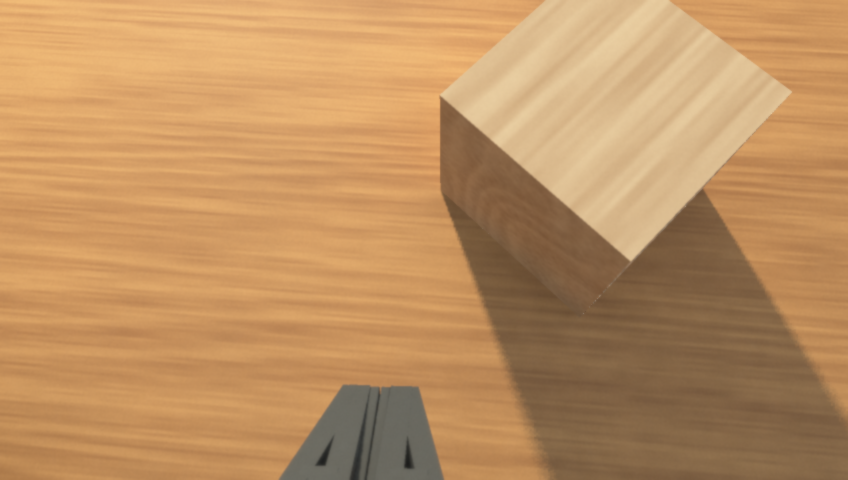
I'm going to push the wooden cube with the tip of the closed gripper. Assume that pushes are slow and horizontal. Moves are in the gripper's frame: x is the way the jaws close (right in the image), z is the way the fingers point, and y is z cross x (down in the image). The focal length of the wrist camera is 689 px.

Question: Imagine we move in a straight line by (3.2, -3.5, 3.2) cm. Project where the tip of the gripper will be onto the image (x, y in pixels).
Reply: (565, 168)

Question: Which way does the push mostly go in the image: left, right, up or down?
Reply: up

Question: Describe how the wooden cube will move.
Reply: It slides along with almost no turn.
